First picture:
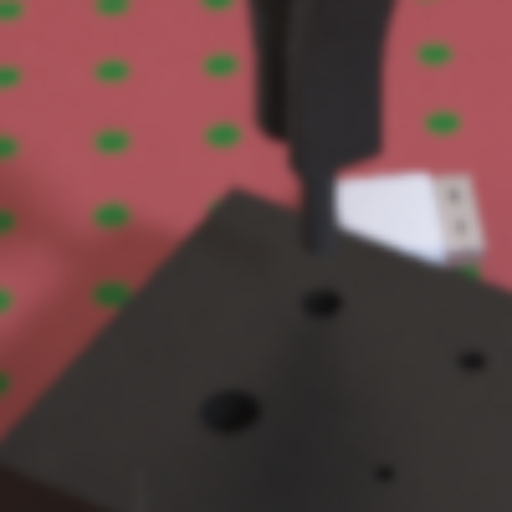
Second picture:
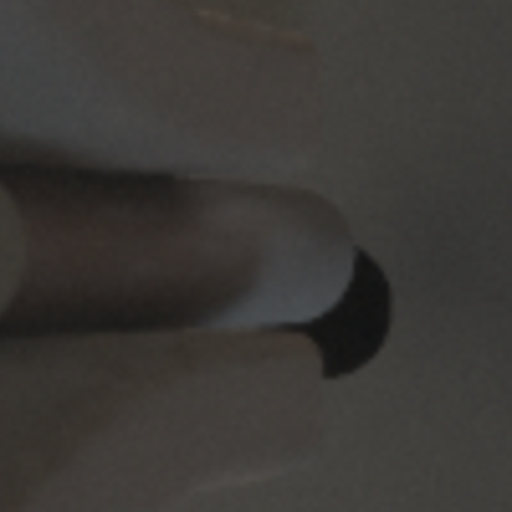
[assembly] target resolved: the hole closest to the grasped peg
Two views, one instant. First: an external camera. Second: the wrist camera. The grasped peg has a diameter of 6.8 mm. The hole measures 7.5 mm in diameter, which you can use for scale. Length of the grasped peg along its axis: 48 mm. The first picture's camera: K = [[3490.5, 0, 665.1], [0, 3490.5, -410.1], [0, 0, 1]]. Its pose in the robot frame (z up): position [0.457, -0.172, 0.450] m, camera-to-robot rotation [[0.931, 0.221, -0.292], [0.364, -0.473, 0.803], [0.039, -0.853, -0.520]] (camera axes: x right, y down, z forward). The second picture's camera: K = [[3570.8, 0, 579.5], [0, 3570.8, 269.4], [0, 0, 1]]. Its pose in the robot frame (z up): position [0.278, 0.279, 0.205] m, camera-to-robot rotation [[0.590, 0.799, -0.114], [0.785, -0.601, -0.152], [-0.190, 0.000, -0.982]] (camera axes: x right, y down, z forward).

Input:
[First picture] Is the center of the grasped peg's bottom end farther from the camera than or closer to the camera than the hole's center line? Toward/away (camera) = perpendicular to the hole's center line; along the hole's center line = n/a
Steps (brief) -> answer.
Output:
The first picture: tip at (320, 242), hole at (321, 303)
The second picture: tip at (288, 254), hole at (323, 308)
Let g be the gap along the axis, d the offset away from the first picture's camera, and s the offset to the right in the first picture
s ≈ -0.1 mm
In the first picture it looks 10.4 mm out along the axis: 0.73 g + 0.68 d = 10.4
In the second picture it looks -2.7 mm across the axis (down is positive): -0.88 d + 0.48 s = -2.7
Solving: g = 11.4 mm, d = 3.0 mm
Final answer: farther
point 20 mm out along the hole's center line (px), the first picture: (320, 216)
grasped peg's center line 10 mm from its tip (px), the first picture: (319, 198)
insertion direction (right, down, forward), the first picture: [-0.04, 0.85, 0.52]
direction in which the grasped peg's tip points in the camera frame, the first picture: [-0.04, 0.85, 0.52]
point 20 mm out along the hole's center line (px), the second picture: (213, 312)
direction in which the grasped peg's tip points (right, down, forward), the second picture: [0.19, 0.00, 0.98]
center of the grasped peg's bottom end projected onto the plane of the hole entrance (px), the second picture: (347, 255)
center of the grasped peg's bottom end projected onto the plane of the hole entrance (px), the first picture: (320, 291)
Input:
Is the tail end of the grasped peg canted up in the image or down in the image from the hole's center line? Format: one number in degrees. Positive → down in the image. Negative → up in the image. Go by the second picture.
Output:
0
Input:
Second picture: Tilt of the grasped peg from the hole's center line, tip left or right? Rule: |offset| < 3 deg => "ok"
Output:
ok
